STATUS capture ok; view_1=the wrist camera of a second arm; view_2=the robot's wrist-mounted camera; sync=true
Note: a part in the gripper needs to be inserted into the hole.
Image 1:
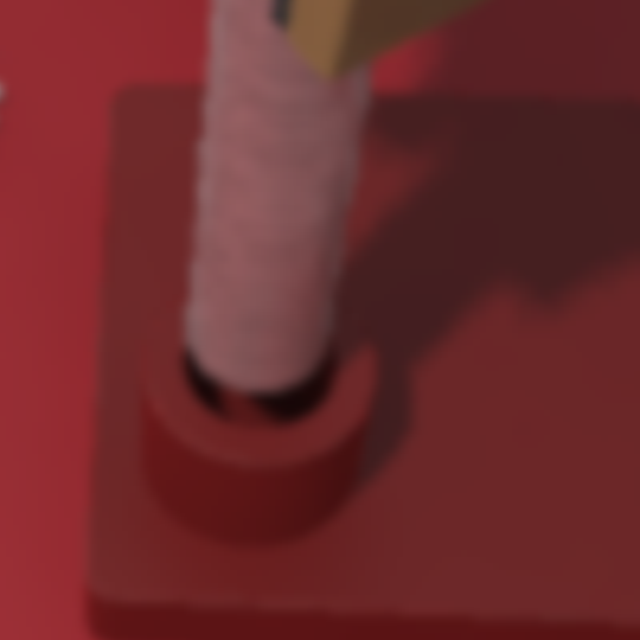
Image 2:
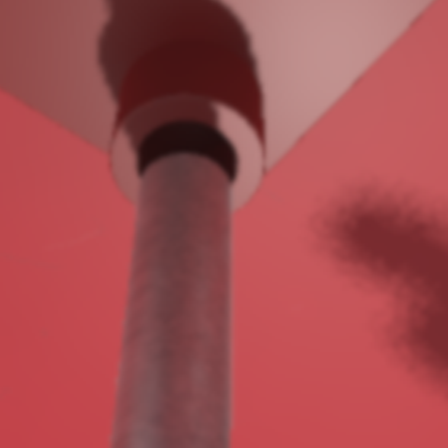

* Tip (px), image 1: (257, 332)
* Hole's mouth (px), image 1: (260, 363)
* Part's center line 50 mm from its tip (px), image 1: (292, 52)
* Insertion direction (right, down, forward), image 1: [0.01, 0.51, 0.86]
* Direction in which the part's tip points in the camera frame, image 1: [0.01, 0.50, 0.86]
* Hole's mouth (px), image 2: (187, 163)
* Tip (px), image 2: (185, 192)
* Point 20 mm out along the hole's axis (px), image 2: (182, 232)
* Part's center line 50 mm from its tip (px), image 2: (173, 403)
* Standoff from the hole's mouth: 7.3 mm
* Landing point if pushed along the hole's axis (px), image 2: (187, 168)
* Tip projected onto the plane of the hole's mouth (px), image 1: (253, 367)
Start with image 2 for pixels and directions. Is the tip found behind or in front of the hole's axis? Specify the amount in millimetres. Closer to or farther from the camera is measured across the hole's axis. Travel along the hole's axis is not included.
Behind, 1.0 mm
